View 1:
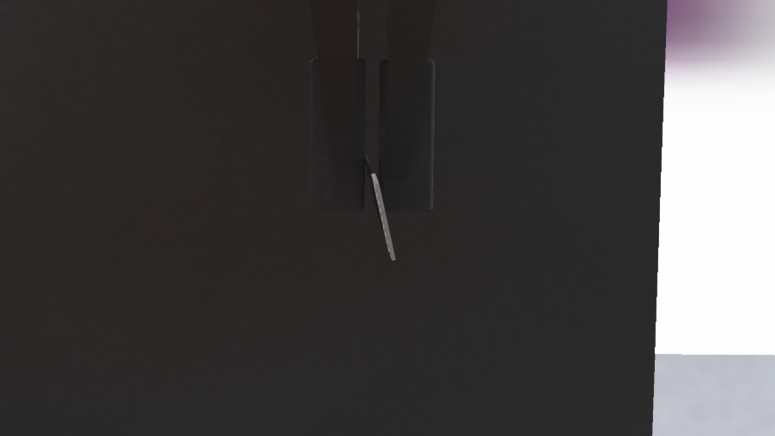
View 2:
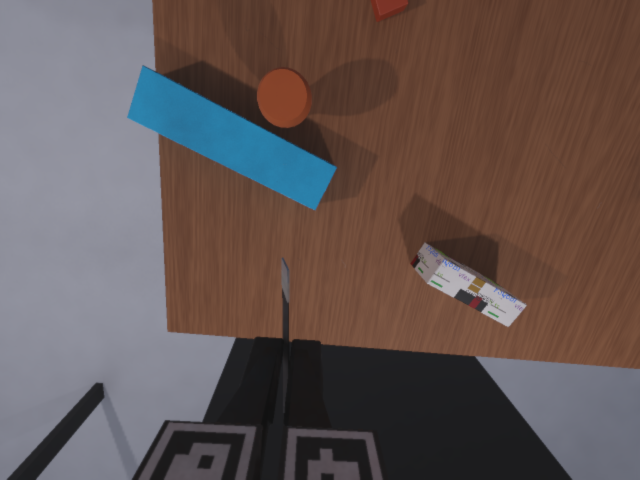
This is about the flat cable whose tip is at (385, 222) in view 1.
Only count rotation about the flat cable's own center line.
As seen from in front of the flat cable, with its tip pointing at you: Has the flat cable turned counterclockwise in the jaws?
Yes

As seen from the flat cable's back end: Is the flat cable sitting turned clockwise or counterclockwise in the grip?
Clockwise
